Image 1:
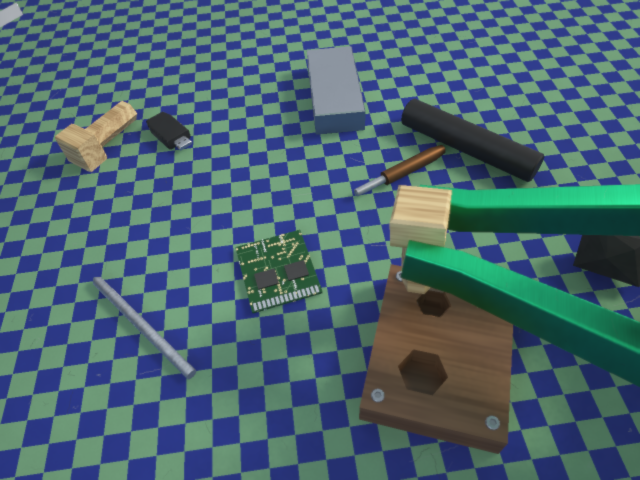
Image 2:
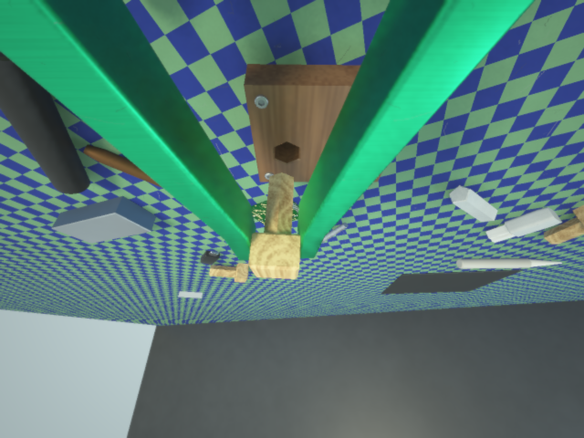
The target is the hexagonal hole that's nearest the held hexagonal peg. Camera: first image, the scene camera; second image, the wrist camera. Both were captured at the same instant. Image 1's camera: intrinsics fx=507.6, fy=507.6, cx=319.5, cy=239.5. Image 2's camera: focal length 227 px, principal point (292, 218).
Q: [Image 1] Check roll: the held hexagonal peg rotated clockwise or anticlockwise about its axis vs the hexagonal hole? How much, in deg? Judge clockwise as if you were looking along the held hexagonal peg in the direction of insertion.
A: 0 degrees
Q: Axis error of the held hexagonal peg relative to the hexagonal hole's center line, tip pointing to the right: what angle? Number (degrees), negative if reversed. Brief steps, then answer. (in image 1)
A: Tip at (417, 281)
30 mm back along its center line: (420, 231)
If it were straight, that would be at (426, 235)
The difference has a component of 7.6 px to the left
At about 2.93 px/mm, that's 7.6 / 2.93 = 2.6 mm
Its back end leans asin(2.6 / 30) = 5° that way, so its tip points to the right
=> 5
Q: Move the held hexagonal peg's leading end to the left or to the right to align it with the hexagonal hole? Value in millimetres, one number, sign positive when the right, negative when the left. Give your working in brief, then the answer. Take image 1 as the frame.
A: Tip at (417, 281), hexagonal hole at (433, 302)
Gap along the axis ≈ 9.2 mm
Pushed straight in, it lands at (415, 294)
Its miss has a component of 19.1 px to the left
Scale that way ≈ 2.53 px/mm
Offset = 19.1 / 2.53 = 7.5 mm
=> 7.5
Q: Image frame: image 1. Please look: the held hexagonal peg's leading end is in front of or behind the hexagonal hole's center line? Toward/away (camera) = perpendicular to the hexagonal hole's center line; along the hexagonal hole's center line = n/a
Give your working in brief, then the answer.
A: Image 1: tip at (417, 281), hexagonal hole at (433, 302)
Image 2: tip at (282, 180), hexagonal hole at (286, 153)
Let g be the gap along the axis, d the offset away from image 1's camera, and s the offset to the right in image 1
s ≈ -7.6 mm
In image 1 it looks 6.2 mm out along the axis: 0.52 g + 0.86 d + 0.03 s = 6.2
In image 2 it looks 11.8 mm out along the axis: 0.69 g - 0.03 d - 0.72 s = 11.8
Solving: g = 9.3 mm, d = 1.9 mm
=> Behind
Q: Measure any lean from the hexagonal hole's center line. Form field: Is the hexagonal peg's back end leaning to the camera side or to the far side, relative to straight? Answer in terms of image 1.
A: The back end leans 3° to the far side.
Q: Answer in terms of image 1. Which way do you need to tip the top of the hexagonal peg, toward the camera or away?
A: toward
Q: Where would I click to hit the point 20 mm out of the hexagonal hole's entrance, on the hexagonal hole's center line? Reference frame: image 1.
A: (440, 275)
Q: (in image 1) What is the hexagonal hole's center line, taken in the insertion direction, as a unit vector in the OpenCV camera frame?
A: [0.05, 0.60, 0.80]
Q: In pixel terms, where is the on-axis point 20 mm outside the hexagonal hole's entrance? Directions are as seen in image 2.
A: (286, 188)
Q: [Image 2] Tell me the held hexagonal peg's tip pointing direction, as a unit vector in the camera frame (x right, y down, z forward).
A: [0.04, -0.90, 0.43]
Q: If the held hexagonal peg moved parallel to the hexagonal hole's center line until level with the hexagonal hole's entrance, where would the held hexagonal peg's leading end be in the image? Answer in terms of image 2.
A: (282, 165)
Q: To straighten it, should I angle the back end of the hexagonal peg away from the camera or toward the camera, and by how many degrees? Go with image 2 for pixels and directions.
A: Toward the camera, 5 degrees
